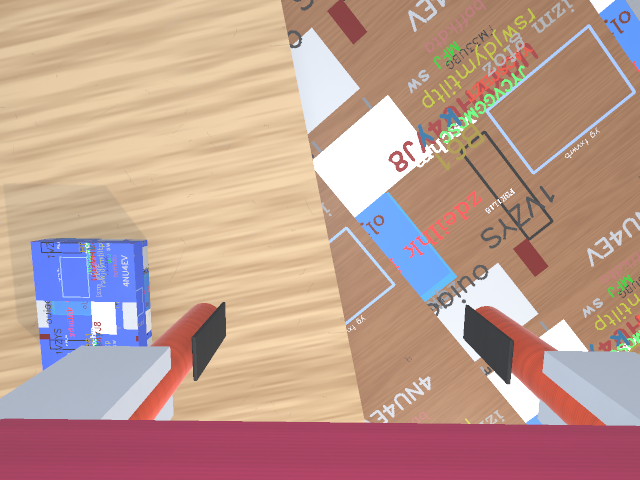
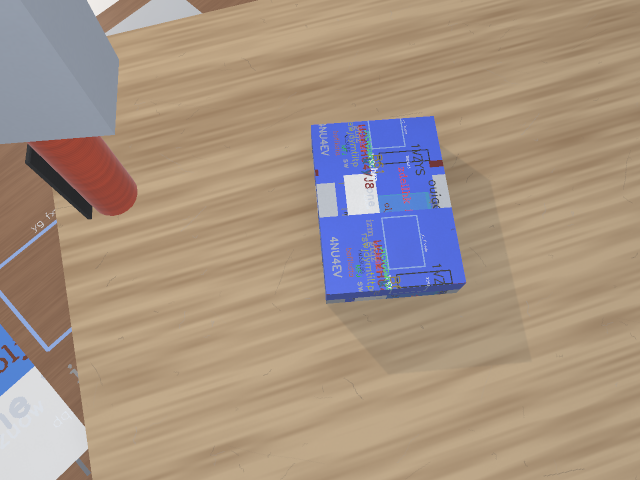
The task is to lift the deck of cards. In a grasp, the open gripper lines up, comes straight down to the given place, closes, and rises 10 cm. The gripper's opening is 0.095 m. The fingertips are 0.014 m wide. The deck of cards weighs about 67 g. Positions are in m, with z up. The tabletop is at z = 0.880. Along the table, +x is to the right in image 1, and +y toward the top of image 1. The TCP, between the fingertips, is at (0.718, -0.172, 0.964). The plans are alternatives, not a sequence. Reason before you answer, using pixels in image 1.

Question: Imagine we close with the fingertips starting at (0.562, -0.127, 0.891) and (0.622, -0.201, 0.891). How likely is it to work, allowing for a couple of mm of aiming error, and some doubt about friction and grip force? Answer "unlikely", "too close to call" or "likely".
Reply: Open fingertips: (71, 201) and (180, 321)
Their height above the table: 0.011 m
Way in: clear.
The fingers overlap it by 0.006 m from their tips.
They meet a corner or a slope.
That's too steep for friction to hold.
Answer: unlikely

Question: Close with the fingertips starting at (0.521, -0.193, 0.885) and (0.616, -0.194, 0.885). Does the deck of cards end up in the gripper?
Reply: Open fingertips: (22, 305) and (173, 307)
Their height above the table: 0.005 m
Way in: clear.
The fingers overlap it by 0.012 m from their tips.
Width at the pads: 0.059 m
Once gripped, the pads press on it head-on.
Weight: about 67 g
Center of mass: (95, 307), 0.000 m horizontally from the middle of where it's gripped
The pads can hold that.
Answer: Yes.
